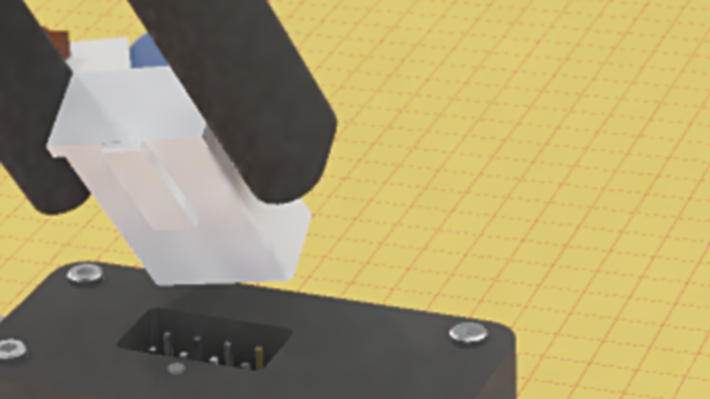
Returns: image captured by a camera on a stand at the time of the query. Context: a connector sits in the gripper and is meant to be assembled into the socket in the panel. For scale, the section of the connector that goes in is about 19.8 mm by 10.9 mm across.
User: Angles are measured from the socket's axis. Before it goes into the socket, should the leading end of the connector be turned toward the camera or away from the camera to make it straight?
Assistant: toward
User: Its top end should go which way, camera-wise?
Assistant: Away from the camera.
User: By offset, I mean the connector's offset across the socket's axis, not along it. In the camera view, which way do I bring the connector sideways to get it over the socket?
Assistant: To the left
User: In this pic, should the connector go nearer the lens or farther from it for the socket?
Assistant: Nearer
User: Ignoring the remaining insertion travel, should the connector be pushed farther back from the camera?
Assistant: No.
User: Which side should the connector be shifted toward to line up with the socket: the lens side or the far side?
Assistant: the lens side
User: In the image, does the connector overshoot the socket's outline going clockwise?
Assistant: No.
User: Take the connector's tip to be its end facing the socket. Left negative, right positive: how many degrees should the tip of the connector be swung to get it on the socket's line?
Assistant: -21°
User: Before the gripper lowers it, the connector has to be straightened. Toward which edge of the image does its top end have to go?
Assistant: Right
